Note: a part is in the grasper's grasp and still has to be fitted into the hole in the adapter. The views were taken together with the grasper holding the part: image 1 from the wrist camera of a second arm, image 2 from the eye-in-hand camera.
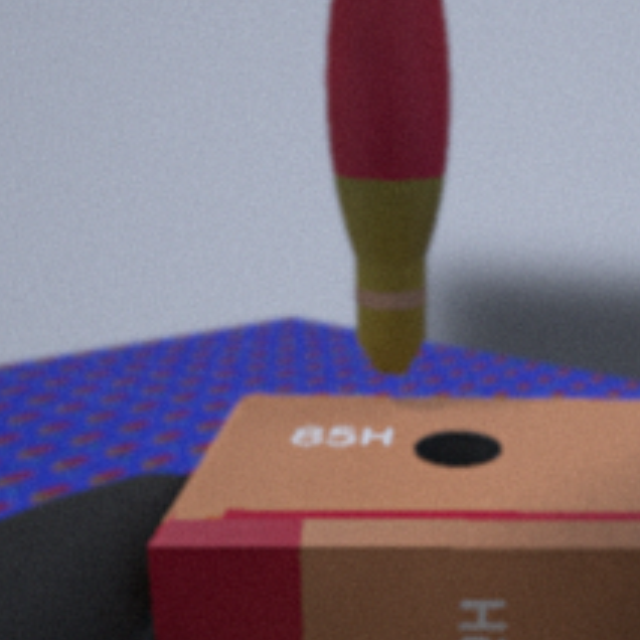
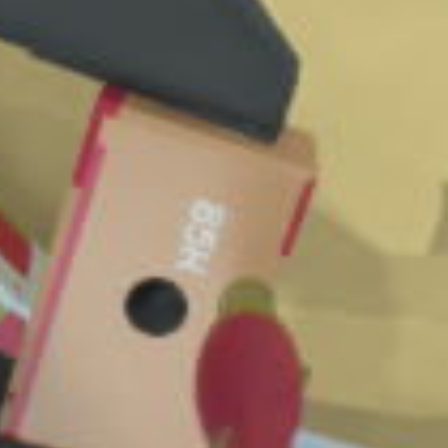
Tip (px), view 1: [392, 370]
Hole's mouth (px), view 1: [458, 448]
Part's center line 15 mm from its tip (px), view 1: [390, 192]
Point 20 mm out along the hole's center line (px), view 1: [463, 190]
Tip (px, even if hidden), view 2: [246, 294]
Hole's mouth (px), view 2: [156, 307]
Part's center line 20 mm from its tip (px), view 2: [248, 370]
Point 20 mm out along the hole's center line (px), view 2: [138, 384]
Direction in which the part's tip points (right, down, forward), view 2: [-0.08, -0.37, 0.93]
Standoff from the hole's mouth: 3.2 mm
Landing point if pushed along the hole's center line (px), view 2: [247, 283]
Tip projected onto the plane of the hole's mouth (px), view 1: [392, 405]
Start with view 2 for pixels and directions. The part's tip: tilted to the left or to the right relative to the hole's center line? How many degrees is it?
Left, 1°
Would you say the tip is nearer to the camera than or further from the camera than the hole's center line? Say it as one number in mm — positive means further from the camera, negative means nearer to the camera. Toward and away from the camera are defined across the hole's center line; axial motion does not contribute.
-4.1
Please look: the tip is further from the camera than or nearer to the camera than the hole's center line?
Nearer
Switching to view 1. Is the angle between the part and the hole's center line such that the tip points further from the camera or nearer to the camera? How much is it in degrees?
Nearer, 1°
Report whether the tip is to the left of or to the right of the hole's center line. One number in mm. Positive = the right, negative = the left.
-5.3
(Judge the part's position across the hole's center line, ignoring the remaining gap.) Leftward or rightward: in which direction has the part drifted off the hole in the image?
Leftward
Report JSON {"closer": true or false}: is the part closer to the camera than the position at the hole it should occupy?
{"closer": false}
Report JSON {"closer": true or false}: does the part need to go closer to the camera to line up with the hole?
{"closer": true}
